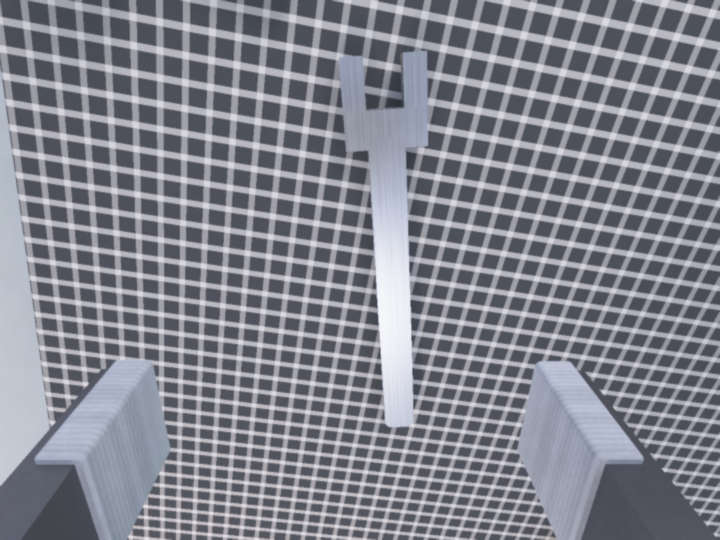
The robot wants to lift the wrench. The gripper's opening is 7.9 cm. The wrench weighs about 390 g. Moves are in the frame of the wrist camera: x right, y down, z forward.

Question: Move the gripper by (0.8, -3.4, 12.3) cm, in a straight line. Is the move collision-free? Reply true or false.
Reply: true

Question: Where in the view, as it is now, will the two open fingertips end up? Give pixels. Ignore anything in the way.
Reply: (290, 261) and (449, 263)

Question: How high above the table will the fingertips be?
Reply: 3.1 cm

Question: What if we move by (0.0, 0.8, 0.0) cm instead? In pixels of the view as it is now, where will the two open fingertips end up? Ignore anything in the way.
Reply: (162, 444) and (525, 444)

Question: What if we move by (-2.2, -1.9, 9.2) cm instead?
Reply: (207, 295) and (393, 296)
